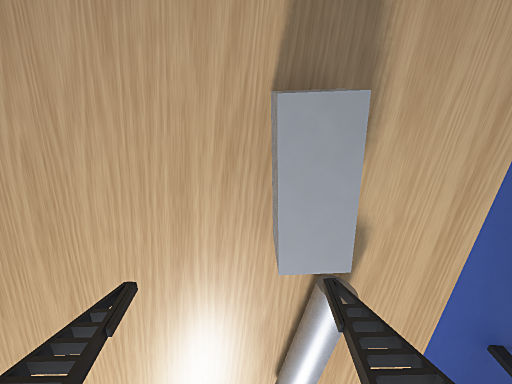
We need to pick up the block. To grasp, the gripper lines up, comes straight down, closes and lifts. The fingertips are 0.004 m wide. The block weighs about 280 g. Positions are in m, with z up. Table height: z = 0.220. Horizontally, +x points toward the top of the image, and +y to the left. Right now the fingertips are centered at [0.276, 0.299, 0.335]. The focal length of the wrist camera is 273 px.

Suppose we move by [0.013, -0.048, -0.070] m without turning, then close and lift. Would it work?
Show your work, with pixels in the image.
Open fingertips: [252, 193] and [372, 191]
Their height above the table: 0.045 m
Way in: clear.
The fingers overlap it by 0.008 m from their tips.
Width at the pads: 0.049 m
Once gripped, the pads press on it head-on.
Weight: about 280 g
Center of mass: [310, 180], 0.002 m horizontally from the middle of where it's gripped
The pads can hold that.
Answer: Yes.

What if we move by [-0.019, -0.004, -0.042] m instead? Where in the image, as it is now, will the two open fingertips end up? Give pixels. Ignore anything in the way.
[176, 262] and [308, 259]

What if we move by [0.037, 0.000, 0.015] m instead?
[100, 223] and [344, 219]

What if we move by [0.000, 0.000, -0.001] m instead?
[138, 283] and [321, 280]

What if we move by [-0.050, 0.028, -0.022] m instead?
[116, 331] and [255, 328]

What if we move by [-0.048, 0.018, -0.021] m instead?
[134, 329] and [273, 327]

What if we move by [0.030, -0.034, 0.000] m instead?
[215, 221] and [418, 218]

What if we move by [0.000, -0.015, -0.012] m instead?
[180, 267] and [347, 264]

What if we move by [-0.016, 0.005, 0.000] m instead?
[131, 314] and [307, 311]
